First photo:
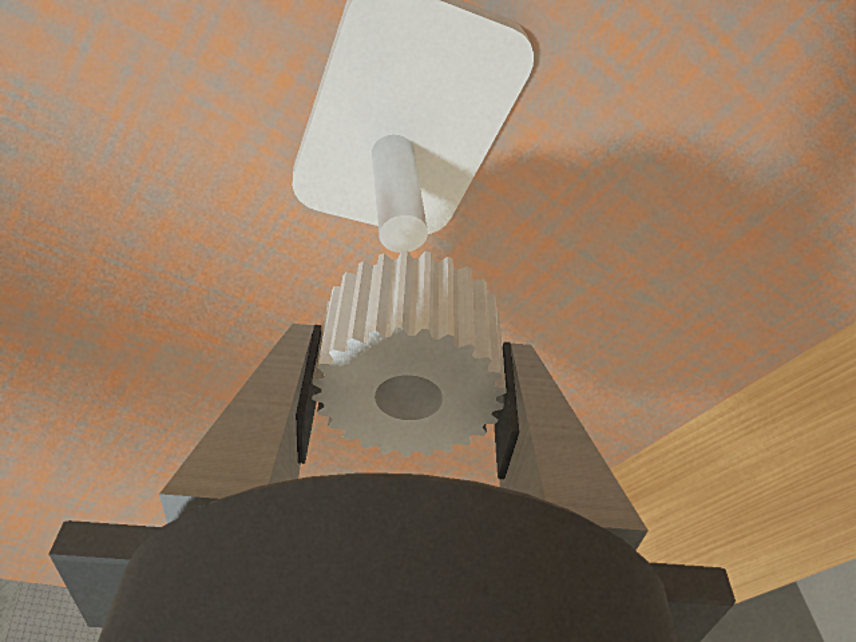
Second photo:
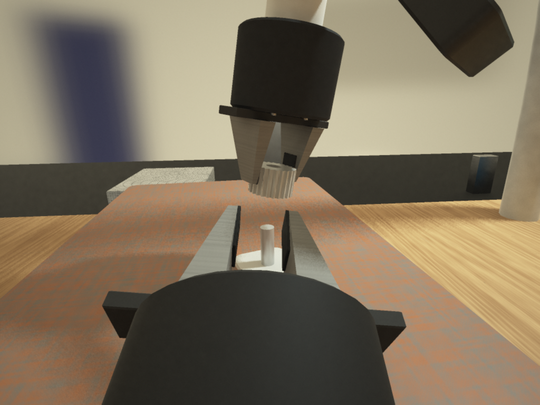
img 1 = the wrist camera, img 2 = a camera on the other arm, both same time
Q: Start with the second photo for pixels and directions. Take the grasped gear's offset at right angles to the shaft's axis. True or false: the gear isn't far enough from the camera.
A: True
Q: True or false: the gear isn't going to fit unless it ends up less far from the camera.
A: False
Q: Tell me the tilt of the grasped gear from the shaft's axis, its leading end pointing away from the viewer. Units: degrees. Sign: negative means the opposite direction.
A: -1
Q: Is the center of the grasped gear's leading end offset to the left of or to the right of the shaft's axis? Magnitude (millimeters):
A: right, 3 mm
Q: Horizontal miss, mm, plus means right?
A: 3 mm
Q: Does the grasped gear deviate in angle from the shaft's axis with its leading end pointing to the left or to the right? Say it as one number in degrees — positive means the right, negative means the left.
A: -9
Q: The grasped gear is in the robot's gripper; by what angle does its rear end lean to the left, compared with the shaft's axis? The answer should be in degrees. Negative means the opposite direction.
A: -9
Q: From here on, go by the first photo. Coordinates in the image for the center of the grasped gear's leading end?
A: [412, 319]
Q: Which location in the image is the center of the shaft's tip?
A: [403, 234]
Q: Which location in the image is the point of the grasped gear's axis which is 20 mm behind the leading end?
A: [409, 388]
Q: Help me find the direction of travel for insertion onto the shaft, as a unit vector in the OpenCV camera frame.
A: [-0.11, -0.74, 0.66]
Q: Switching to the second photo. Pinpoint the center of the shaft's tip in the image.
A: [267, 227]
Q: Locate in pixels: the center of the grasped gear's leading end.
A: [270, 192]
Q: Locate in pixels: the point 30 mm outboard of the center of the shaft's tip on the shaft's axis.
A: [266, 194]
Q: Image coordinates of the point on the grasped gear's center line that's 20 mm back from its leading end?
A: [273, 169]
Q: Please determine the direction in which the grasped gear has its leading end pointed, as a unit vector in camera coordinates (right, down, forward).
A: [-0.15, 0.95, 0.28]
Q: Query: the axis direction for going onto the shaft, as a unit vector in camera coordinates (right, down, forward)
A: [0.01, 0.95, 0.31]
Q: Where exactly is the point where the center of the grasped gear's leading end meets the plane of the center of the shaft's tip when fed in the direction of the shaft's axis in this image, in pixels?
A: [270, 227]
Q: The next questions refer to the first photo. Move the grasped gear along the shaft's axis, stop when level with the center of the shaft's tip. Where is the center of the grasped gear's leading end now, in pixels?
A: [400, 223]
